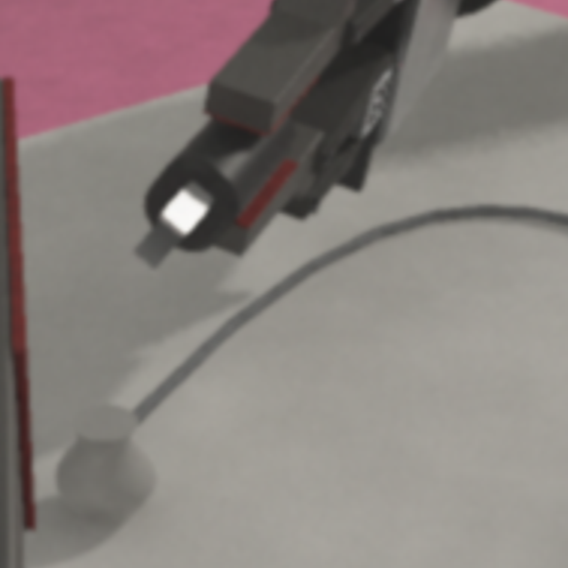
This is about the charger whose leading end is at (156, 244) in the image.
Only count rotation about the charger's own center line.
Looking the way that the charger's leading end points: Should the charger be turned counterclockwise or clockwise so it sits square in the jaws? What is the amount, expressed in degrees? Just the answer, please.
24° clockwise
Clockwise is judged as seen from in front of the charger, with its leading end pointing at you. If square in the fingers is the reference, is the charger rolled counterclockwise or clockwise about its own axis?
clockwise
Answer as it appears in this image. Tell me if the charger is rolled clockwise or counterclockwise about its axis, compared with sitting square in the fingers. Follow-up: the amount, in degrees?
24° clockwise
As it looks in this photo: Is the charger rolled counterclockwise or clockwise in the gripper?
clockwise
